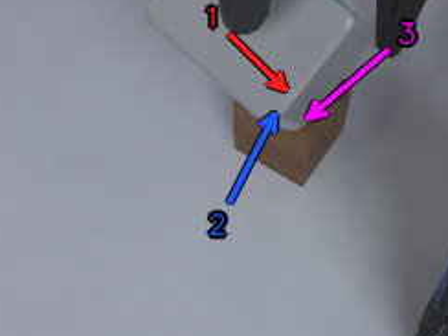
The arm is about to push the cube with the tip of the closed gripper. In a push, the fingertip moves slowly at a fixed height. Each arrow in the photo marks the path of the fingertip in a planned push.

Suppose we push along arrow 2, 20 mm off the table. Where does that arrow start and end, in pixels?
From (229, 201) to (274, 114)

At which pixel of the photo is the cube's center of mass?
(291, 116)

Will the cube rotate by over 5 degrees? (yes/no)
yes
